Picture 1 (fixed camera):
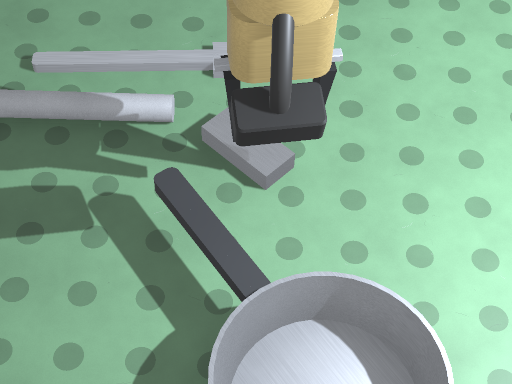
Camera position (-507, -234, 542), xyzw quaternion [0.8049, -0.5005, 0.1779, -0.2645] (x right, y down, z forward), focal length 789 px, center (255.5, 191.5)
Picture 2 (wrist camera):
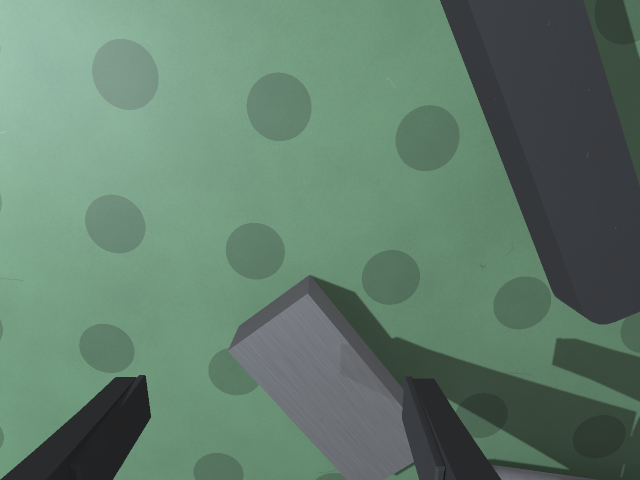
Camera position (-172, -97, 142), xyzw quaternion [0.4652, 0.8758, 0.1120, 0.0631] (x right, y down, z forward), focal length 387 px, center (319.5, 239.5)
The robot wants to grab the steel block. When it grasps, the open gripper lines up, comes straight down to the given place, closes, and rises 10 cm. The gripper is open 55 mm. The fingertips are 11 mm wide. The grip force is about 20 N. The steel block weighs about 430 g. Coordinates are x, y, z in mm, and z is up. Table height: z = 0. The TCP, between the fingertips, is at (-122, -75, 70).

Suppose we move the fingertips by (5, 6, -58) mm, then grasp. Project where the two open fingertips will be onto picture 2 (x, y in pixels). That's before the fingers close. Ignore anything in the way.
(224, 312) and (374, 312)

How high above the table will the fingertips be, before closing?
11 mm

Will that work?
No.

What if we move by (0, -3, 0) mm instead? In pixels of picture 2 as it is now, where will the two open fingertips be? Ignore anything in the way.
(135, 388) and (390, 389)

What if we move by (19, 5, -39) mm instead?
(188, 366) and (355, 367)
